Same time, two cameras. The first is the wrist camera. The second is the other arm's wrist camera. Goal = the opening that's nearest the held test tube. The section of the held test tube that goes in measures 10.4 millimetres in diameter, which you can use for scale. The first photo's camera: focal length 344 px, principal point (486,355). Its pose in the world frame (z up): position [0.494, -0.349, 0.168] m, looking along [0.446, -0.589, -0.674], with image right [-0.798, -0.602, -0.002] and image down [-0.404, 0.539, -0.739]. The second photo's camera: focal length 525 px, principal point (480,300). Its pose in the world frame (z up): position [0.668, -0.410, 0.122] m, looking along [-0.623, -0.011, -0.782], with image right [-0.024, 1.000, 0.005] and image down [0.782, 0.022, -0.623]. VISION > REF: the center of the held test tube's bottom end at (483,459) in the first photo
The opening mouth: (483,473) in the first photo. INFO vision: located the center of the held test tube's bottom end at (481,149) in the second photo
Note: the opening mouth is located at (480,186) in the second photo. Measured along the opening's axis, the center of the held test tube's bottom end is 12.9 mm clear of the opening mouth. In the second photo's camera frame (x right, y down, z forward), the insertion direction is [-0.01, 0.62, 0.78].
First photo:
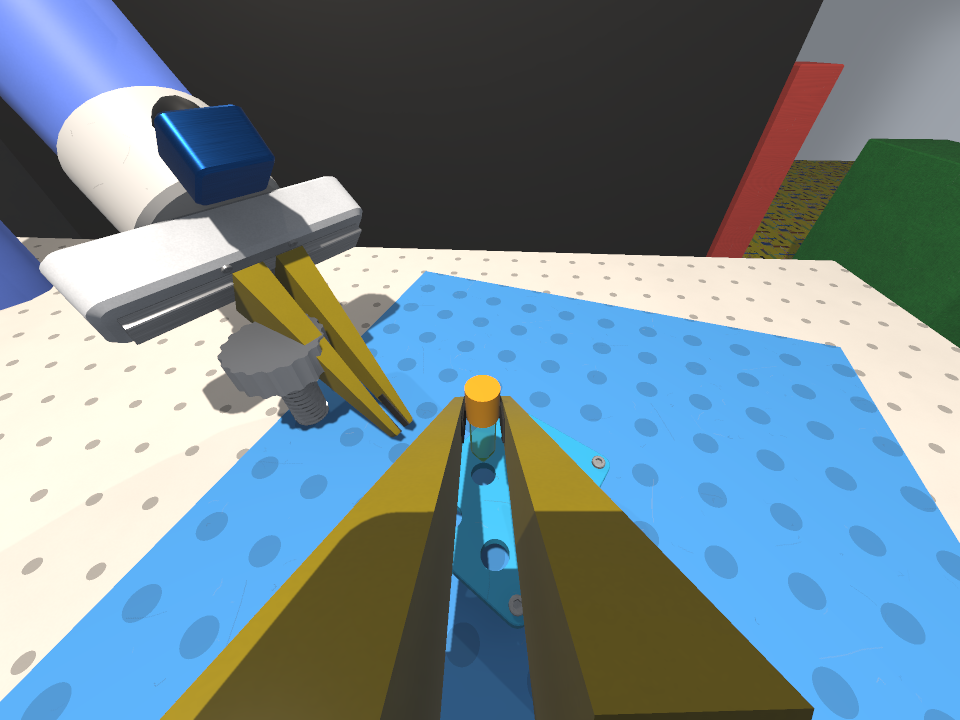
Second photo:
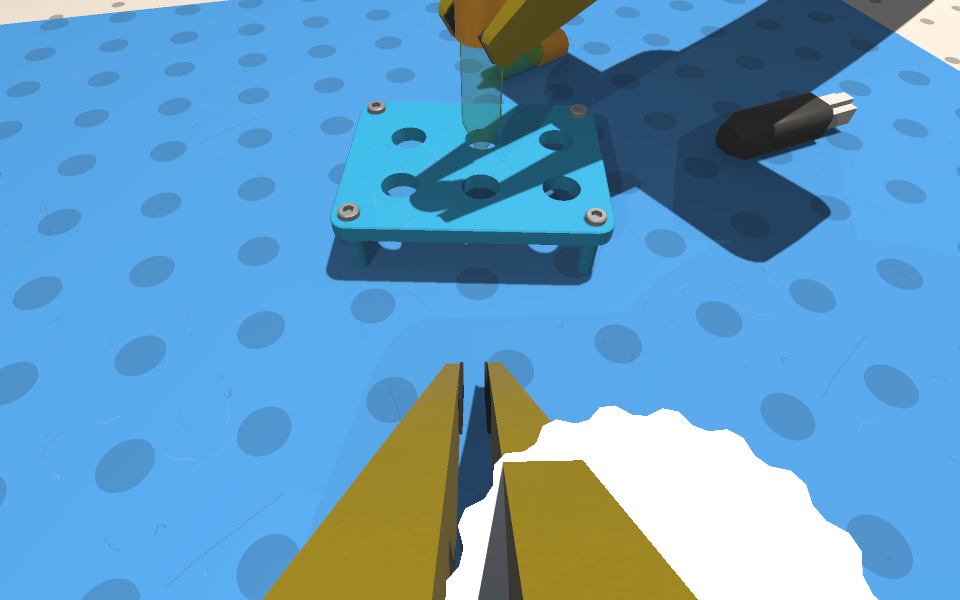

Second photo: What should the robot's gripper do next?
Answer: It's lined up and straight, so guide it straight in.
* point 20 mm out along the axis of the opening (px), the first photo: (483,449)
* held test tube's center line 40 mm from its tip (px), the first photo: (482,399)
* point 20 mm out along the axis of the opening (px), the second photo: (481,127)
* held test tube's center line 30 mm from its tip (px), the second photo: (482,41)
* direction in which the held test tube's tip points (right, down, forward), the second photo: [0.00, 0.63, 0.78]
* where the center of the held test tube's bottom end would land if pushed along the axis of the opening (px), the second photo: (480,186)
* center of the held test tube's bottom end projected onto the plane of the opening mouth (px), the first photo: (483,473)
